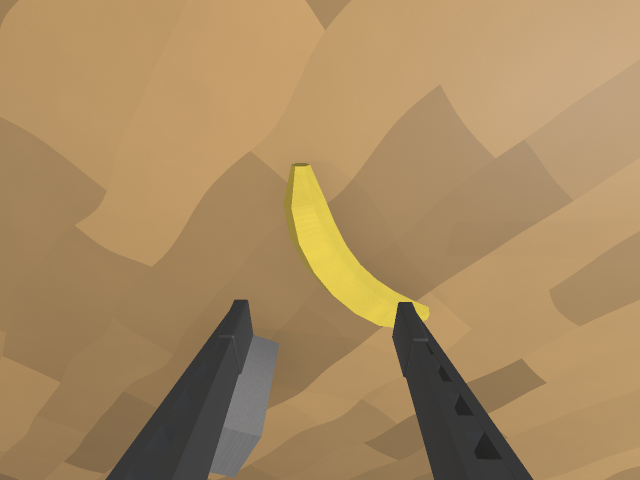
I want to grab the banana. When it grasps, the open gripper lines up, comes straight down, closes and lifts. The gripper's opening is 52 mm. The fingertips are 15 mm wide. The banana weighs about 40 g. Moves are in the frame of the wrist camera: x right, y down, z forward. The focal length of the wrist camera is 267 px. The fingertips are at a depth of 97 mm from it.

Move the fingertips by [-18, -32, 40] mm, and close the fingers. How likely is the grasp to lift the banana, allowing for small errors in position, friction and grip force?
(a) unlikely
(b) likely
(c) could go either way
c

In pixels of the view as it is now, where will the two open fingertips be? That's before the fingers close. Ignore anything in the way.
[237, 232] and [338, 233]
